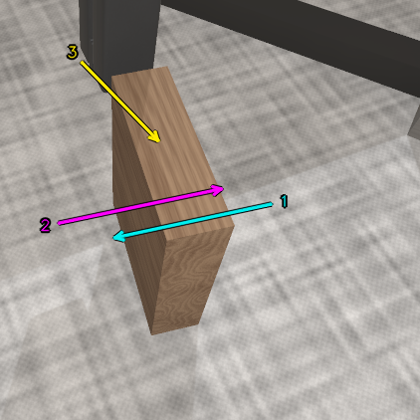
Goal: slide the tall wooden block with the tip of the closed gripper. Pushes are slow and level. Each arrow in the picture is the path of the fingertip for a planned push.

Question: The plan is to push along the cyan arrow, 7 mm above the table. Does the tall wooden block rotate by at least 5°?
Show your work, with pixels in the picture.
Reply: The push goes from (270, 204) to (115, 237).
In the picture, it goes mostly left.
The center of mass is at (158, 211). Projected to the push's height, it's at (153, 251).
The push's line passes above the center of mass.
Pushing left, above the center of mass, turns it counterclockwise.
Answer: Yes
